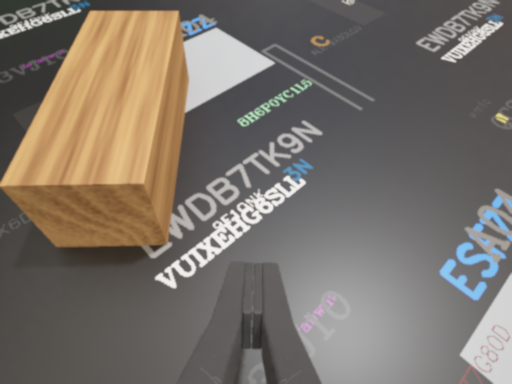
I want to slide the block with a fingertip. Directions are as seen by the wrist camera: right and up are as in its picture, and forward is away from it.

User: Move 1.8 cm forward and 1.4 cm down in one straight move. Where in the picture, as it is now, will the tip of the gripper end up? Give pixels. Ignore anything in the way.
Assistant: (252, 302)

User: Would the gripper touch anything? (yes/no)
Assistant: no

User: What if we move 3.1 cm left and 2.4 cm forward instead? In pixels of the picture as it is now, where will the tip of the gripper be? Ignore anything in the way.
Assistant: (172, 262)

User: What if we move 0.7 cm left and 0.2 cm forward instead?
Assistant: (231, 277)

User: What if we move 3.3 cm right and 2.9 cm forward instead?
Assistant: (337, 259)

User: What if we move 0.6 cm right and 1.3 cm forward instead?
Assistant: (270, 268)

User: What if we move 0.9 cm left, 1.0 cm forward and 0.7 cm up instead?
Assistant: (228, 251)

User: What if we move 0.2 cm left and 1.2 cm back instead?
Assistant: (247, 288)

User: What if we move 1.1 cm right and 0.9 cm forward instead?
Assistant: (286, 272)
